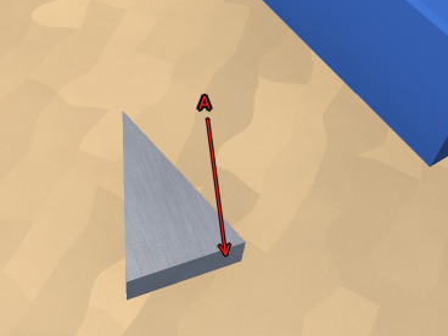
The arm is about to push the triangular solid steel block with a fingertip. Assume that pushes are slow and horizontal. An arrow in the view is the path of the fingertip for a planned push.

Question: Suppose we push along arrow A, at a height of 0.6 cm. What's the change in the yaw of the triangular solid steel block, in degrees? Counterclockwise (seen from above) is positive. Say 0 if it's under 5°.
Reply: -19
